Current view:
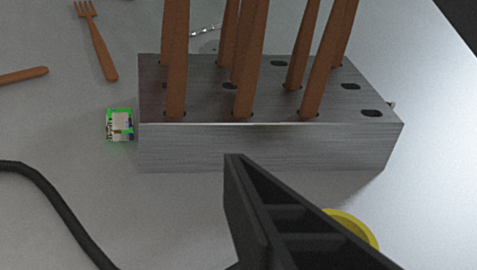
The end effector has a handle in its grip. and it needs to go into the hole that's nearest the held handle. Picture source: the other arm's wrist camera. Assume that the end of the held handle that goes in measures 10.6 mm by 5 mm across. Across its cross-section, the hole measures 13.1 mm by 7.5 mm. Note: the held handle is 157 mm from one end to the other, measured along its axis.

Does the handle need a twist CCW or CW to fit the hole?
It needs an 11° twist CCW.
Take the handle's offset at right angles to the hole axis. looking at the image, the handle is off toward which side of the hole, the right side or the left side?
the right side
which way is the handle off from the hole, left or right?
right
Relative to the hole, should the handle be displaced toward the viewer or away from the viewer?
Away from the viewer
